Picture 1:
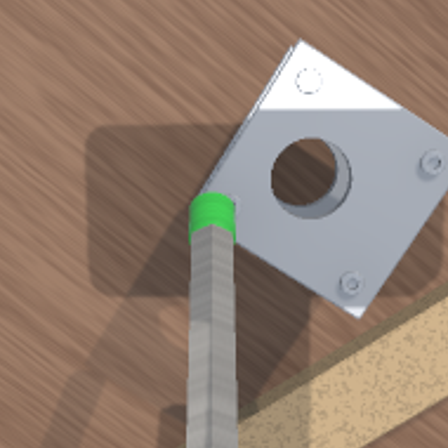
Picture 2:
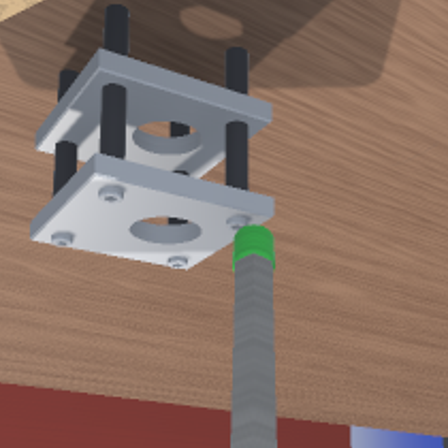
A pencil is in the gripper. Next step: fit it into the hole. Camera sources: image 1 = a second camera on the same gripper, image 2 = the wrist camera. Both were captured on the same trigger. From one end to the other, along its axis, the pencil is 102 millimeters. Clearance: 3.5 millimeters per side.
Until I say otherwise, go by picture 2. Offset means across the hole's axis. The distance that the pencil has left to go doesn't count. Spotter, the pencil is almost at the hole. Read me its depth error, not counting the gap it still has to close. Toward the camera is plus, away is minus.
+6 mm
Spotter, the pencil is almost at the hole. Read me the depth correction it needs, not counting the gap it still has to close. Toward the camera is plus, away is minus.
-6 mm
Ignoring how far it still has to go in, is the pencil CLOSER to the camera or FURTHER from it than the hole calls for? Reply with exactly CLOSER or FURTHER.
CLOSER
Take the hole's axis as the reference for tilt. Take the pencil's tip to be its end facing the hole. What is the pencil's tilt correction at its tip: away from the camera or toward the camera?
The tip needs 31° toward the camera.
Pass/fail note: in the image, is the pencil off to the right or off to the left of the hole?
Off to the right
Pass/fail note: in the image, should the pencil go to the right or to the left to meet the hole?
To the left
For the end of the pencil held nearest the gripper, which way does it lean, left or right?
left
